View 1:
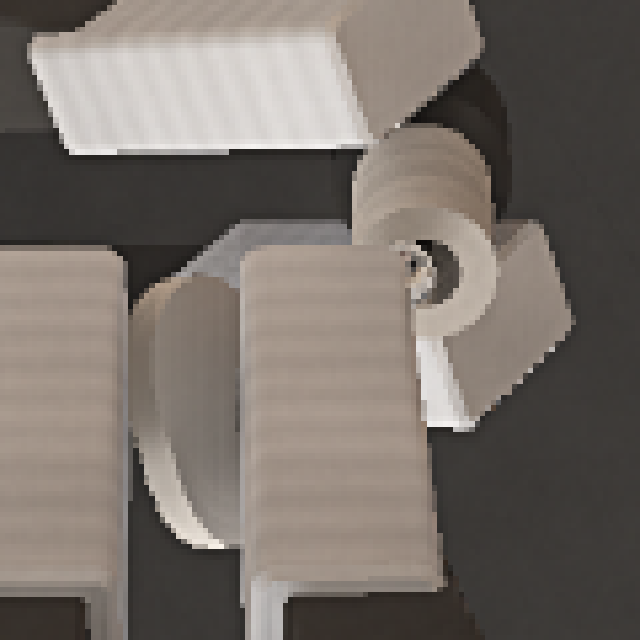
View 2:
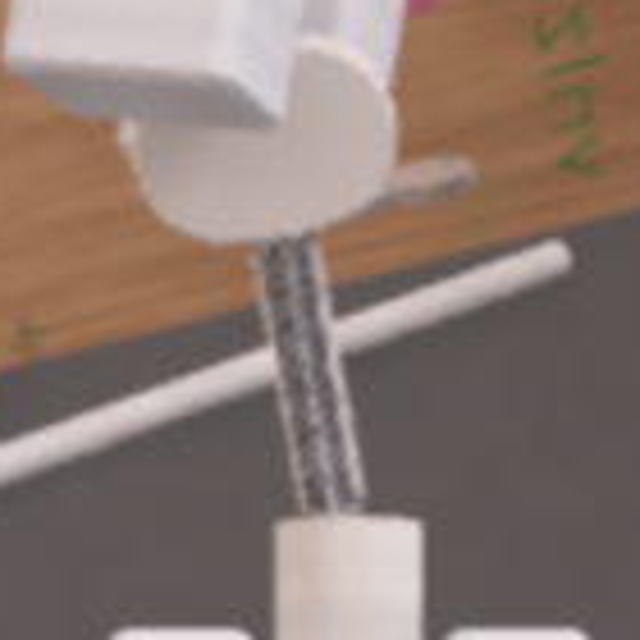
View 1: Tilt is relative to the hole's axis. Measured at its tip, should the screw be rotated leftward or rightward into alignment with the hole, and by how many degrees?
Leftward, 29°
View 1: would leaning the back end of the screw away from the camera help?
yes
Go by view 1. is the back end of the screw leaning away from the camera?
no
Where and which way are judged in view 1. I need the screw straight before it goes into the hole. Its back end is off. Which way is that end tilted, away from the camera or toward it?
Toward the camera.
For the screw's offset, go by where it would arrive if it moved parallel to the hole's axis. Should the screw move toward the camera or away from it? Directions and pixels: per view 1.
away
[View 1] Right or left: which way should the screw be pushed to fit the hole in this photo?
It should be pushed to the right.
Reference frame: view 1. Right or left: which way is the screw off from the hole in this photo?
It's off to the left.
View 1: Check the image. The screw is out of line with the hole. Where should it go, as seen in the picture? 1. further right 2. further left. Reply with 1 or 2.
1
